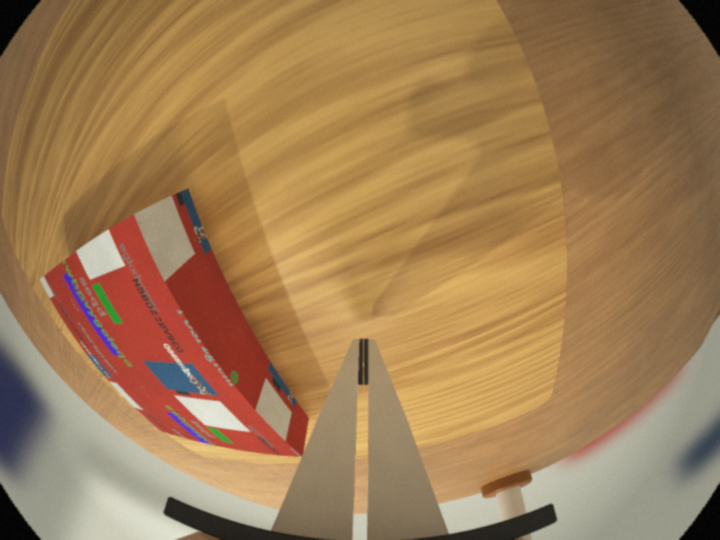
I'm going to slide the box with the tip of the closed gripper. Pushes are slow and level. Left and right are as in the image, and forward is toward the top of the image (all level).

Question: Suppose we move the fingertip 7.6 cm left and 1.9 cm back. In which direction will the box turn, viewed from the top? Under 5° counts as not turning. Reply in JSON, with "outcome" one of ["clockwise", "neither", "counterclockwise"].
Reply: {"outcome": "neither"}

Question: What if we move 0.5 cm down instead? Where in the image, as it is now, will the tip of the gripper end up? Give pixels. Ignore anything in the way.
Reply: [363, 333]

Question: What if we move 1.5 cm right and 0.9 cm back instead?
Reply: [400, 357]

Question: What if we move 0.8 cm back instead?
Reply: [363, 356]
